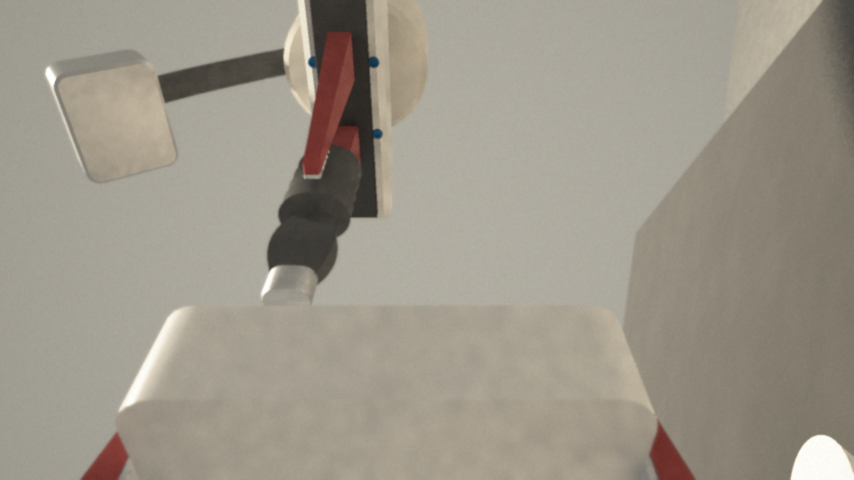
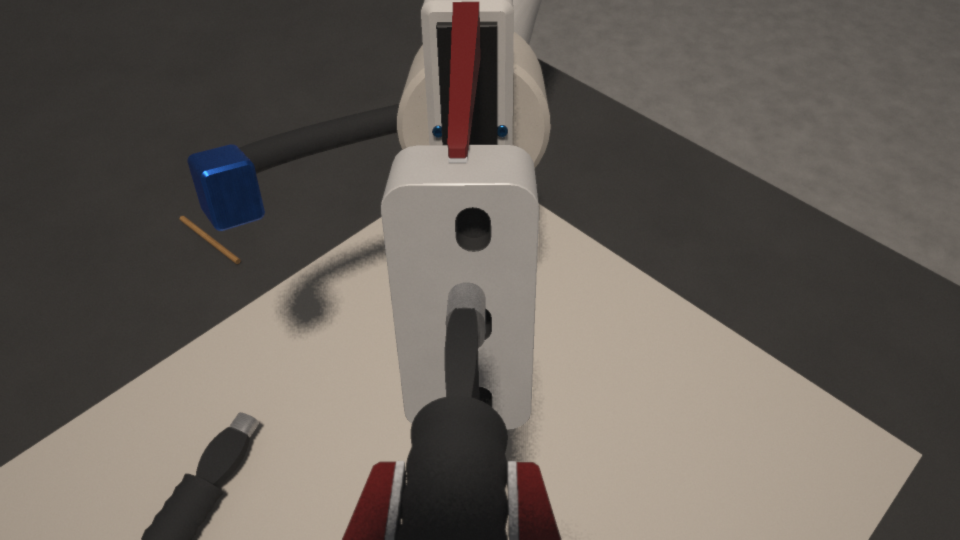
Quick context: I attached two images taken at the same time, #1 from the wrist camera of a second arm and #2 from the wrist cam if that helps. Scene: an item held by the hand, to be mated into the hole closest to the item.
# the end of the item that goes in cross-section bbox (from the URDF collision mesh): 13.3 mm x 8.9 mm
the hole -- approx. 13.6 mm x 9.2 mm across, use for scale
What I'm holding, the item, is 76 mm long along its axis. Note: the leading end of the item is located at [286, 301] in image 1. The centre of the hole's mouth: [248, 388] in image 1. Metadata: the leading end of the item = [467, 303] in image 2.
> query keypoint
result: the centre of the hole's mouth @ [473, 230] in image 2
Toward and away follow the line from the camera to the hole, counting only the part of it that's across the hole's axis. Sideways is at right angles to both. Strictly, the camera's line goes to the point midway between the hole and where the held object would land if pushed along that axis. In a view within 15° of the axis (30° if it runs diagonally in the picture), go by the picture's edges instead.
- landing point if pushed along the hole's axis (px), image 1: [260, 386]
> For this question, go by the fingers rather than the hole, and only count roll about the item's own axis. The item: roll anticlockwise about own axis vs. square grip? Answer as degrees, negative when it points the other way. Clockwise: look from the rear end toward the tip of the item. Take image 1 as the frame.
0.0
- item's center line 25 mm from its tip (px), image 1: [304, 246]
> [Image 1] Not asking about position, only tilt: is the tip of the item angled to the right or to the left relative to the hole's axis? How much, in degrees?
1.2 deg left
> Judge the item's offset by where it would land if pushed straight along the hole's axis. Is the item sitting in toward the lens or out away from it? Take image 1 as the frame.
in
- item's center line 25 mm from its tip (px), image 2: [462, 378]
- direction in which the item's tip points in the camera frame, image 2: [0.02, -0.60, 0.80]
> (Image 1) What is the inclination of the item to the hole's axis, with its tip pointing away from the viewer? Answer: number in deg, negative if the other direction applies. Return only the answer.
+0.8
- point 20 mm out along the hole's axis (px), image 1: [268, 327]
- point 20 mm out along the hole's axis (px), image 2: [471, 271]
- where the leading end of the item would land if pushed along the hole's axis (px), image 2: [470, 238]
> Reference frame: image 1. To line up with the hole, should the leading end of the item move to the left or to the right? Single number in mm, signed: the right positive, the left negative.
-2.3
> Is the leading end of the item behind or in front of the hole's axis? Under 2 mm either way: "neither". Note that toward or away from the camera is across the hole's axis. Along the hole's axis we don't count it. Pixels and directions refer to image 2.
behind
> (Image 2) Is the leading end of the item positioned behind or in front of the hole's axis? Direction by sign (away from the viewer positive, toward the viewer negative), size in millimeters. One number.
+2.8
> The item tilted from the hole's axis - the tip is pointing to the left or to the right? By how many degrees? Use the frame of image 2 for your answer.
0.2 deg right
